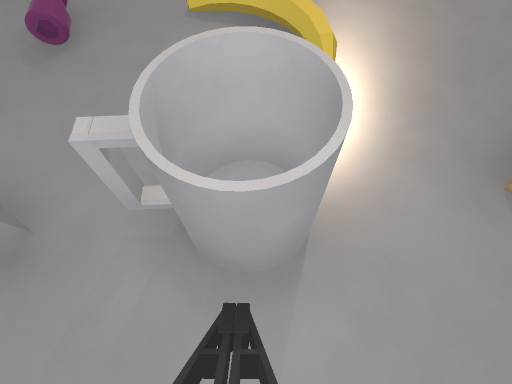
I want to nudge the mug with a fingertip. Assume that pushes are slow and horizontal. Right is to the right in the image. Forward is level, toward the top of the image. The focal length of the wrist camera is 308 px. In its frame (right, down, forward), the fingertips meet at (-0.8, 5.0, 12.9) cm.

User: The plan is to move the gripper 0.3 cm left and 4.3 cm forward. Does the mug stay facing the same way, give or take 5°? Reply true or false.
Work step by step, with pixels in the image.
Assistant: The push goes from (236, 311) to (232, 217).
In the image, it goes mostly up.
The center of mass is at (234, 176). Projected to the push's height, it's at (235, 182).
The push's line passes through the center of mass.
Pushing up, through the center of mass, slides it with almost no turn.
Answer: true
